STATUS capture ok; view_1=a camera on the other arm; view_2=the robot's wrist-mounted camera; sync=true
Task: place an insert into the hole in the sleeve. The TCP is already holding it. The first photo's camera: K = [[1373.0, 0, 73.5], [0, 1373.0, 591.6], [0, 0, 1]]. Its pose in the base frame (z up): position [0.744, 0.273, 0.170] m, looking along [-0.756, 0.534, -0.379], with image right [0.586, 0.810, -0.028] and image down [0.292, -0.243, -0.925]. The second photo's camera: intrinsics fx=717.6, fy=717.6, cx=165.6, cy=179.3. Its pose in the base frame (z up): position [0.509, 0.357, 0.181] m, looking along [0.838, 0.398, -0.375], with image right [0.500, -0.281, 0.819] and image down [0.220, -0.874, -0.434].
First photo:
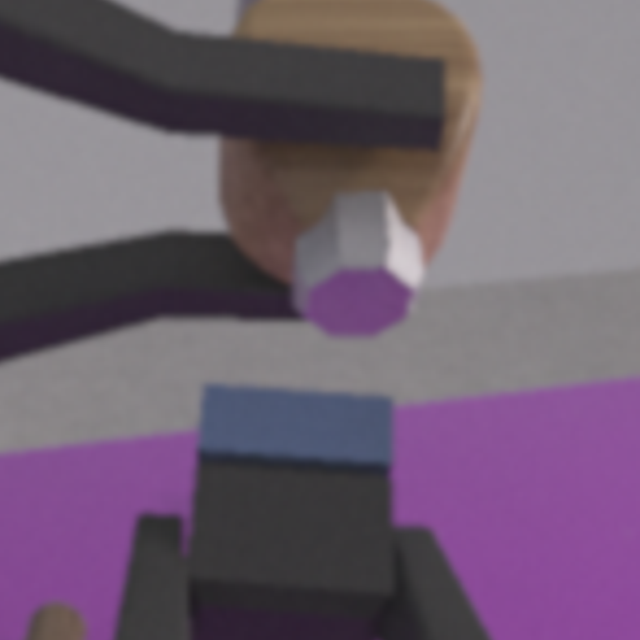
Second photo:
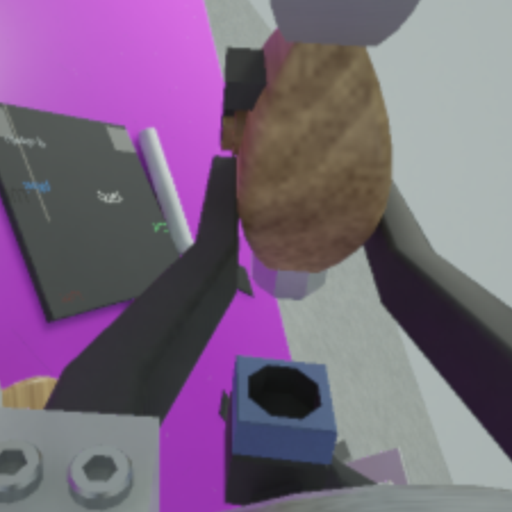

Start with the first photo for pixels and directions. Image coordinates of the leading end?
(358, 303)

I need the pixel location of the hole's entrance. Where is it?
(289, 442)

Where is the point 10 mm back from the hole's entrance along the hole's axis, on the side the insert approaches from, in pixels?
(293, 365)

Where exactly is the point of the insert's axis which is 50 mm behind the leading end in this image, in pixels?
(331, 16)

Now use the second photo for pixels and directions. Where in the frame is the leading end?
(286, 279)

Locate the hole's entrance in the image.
(284, 390)

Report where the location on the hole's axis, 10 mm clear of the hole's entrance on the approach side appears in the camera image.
(291, 350)

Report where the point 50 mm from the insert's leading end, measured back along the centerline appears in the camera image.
(326, 24)

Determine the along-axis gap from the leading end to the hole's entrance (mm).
21 mm

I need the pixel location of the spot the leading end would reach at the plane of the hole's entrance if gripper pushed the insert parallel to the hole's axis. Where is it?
(270, 364)

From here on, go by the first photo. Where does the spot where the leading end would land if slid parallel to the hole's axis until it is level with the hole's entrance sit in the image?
(354, 460)

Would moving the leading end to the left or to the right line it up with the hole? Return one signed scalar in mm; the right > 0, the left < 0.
-7

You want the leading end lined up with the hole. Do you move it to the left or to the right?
Left

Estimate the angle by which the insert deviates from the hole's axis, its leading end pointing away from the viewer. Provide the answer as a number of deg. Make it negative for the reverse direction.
-1.4

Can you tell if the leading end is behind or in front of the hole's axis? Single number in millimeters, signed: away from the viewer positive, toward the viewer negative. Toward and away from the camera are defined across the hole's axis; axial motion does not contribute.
3

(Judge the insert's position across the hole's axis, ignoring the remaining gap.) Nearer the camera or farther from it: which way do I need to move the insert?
Nearer the camera.

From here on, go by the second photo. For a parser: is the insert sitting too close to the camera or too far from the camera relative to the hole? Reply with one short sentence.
It is too far from the camera.
